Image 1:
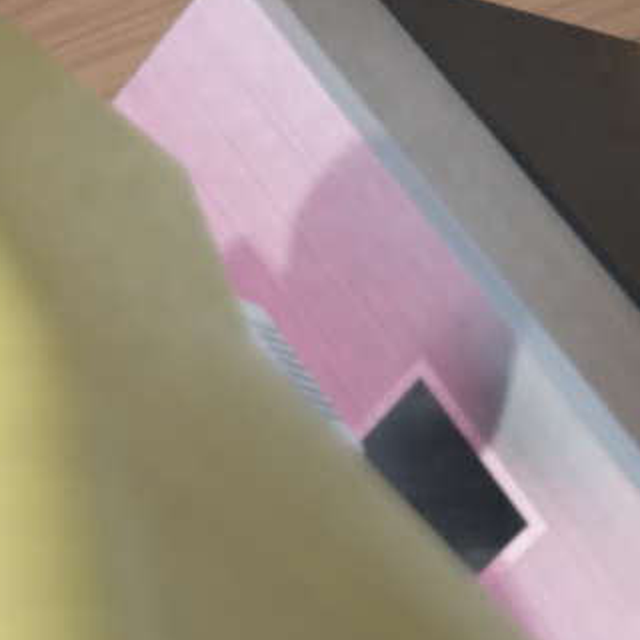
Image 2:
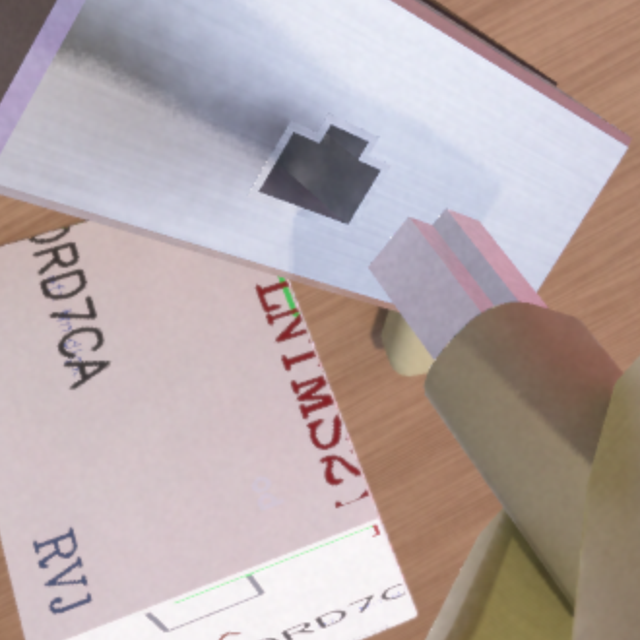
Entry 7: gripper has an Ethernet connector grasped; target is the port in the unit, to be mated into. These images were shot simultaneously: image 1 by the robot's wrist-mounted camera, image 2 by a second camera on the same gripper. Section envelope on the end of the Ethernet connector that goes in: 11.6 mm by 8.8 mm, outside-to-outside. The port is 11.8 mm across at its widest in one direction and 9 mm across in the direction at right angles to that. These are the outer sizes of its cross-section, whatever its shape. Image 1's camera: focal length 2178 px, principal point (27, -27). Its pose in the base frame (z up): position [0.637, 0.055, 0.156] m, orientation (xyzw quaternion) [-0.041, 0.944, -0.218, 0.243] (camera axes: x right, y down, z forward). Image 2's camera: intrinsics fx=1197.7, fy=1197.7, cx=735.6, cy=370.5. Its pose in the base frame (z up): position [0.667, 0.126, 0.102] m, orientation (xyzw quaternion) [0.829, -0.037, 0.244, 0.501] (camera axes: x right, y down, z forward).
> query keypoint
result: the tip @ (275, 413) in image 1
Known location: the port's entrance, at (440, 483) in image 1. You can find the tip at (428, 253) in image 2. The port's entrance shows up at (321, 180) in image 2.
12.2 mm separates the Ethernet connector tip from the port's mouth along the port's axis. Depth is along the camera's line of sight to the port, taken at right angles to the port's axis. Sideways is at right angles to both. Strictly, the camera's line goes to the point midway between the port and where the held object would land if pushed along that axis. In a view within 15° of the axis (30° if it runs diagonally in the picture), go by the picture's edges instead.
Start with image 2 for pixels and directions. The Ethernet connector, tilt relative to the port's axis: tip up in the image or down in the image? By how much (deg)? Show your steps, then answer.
Tip at (428, 253)
20 mm back along its center line: (532, 393)
If it were straight, that would be at (555, 361)
The difference has a component of 38.7 px down in the image
At about 10.87 px/mm, that's 38.7 / 10.87 = 3.6 mm
Its tail end leans asin(3.6 / 20) = 10° that way, so its tip points up in the image
So: 10° up

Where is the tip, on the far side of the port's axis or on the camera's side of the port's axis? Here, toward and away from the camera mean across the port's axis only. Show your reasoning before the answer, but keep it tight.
Image 2: tip at (428, 253), port at (321, 180)
Image 1: tip at (275, 413), port at (440, 483)
Let g be the gap along the axis, d the offset away from image 2's camera, and s the offset downward in image 2
s ≈ -1.3 mm
In image 2 it looks 12.0 mm out along the axis: 0.67 g + 0.74 d + 0.01 s = 12.0
In image 1 it looks -4.2 mm across the axis (down is positive): -0.91 d - 0.42 s = -4.2
Solving: g = 12.2 mm, d = 5.2 mm
So: Far side

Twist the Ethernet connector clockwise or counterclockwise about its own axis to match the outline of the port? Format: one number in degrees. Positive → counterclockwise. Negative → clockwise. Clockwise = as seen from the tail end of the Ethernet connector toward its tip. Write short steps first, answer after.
Across its tip, its midline runs from (402, 286) to (455, 221)
Matched to the port, that would run from (401, 285) to (455, 221)
So it's rolled about 1° counterclockwise
So: -1
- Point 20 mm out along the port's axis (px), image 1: (238, 483)
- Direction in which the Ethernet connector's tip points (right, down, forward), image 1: [0.59, 0.31, 0.74]
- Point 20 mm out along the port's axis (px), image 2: (438, 280)
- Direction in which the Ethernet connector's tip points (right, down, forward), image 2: [-0.59, -0.69, 0.42]
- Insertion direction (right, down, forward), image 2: [-0.70, -0.54, 0.46]
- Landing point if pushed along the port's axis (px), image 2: (360, 196)
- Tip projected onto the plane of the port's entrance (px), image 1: (393, 417)
